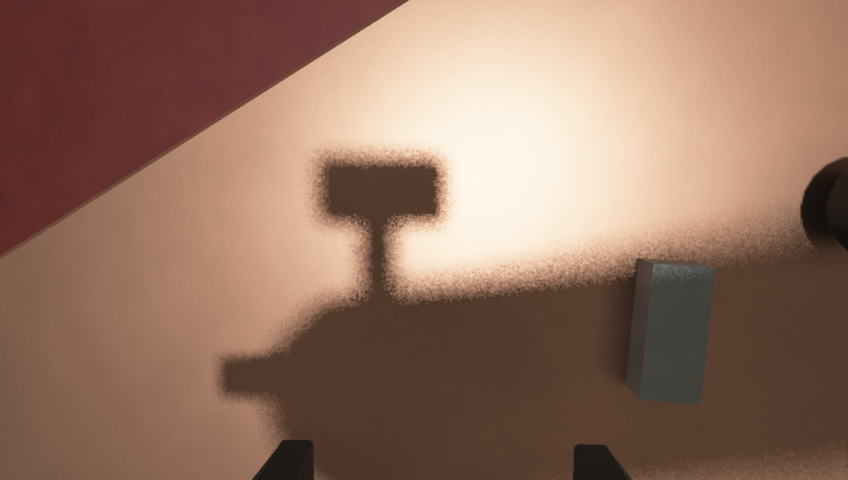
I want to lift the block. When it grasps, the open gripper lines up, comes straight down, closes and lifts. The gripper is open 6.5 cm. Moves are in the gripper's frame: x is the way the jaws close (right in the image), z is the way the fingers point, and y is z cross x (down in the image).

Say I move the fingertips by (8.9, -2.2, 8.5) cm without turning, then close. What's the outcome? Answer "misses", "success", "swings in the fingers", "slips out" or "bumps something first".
success

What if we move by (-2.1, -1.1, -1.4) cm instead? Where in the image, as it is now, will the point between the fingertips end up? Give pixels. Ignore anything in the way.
(349, 454)

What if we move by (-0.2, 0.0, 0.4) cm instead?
(434, 463)

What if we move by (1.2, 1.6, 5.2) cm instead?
(476, 438)

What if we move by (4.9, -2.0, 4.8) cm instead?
(592, 341)

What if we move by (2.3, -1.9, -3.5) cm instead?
(567, 469)
